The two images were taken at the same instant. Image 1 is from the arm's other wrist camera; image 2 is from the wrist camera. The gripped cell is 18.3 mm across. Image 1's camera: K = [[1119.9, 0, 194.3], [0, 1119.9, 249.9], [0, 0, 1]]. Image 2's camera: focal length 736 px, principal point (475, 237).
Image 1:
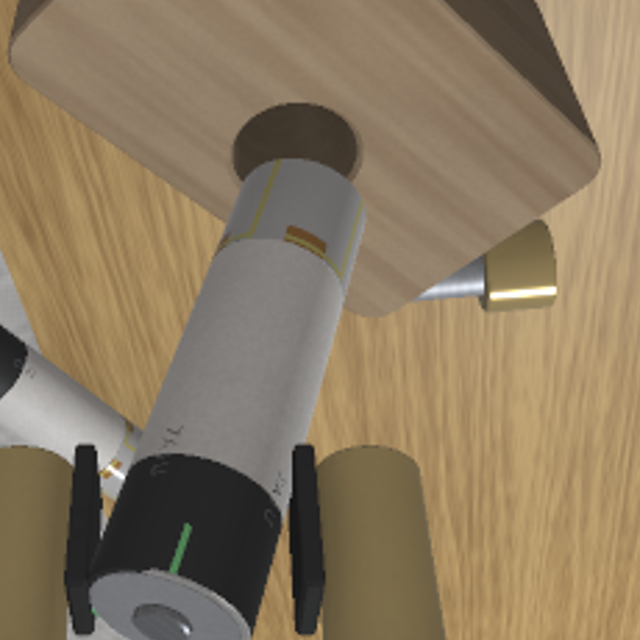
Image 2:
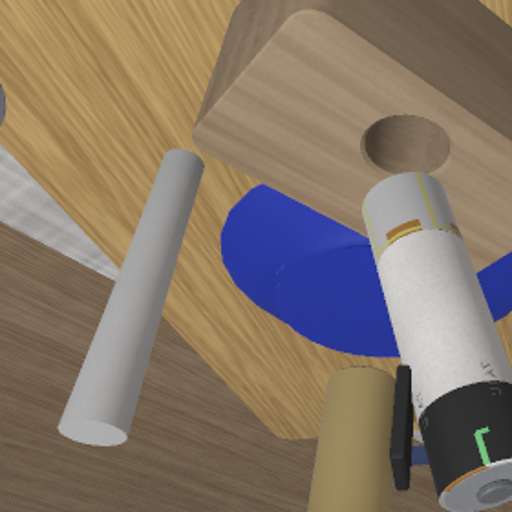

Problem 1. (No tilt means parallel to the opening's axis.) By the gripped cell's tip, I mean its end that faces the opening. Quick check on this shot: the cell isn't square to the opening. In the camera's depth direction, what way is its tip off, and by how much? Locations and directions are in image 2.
Away from the camera, 4.1°

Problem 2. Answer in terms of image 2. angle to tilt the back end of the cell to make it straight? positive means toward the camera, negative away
-4.1°

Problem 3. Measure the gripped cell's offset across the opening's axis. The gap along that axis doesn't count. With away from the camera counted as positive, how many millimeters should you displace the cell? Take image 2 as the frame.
-2.0 mm

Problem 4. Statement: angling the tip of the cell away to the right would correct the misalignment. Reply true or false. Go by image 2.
true

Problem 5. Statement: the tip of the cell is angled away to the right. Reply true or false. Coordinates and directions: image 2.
false
